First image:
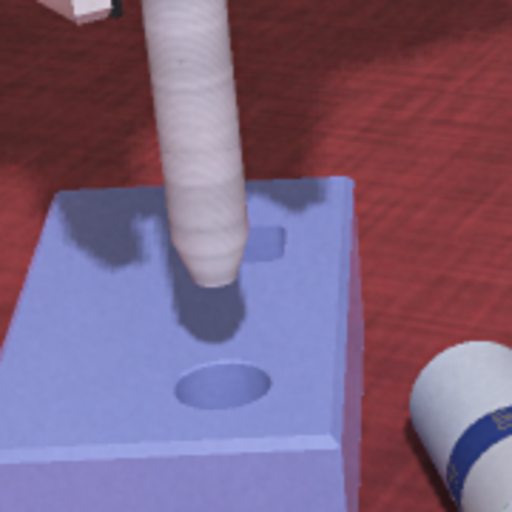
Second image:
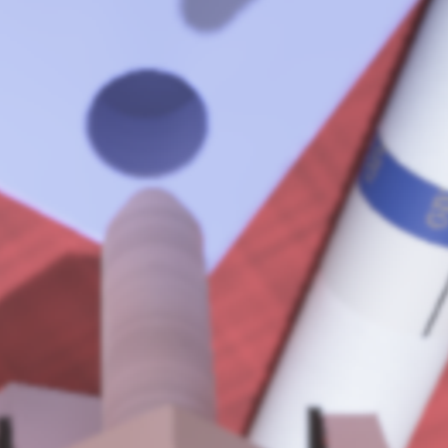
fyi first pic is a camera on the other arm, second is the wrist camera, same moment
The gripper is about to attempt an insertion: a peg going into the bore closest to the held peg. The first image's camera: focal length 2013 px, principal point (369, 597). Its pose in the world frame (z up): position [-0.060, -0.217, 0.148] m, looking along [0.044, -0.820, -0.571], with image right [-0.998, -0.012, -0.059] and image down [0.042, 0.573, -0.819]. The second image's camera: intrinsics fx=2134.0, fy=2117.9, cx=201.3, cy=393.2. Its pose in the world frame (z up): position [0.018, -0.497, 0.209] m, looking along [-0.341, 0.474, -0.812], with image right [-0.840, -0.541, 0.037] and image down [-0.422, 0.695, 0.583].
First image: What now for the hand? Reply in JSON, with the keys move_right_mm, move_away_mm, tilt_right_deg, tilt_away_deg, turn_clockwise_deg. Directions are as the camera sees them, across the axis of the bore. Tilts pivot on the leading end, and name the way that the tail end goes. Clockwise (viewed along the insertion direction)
{"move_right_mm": -0.5, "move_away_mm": 0.8, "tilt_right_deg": 0, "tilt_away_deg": 0, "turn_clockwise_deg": 0}
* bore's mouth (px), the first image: (222, 384)
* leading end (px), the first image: (215, 277)
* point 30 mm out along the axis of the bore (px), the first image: (193, 135)
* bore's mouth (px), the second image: (148, 124)
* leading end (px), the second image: (152, 210)
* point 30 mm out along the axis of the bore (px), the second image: (154, 304)
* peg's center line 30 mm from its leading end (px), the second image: (160, 416)
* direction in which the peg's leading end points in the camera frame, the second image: [-0.04, -0.58, 0.81]
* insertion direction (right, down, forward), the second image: [-0.04, -0.58, 0.81]
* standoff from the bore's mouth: 13.8 mm
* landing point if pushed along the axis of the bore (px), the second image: (149, 133)
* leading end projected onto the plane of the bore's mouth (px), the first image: (227, 387)
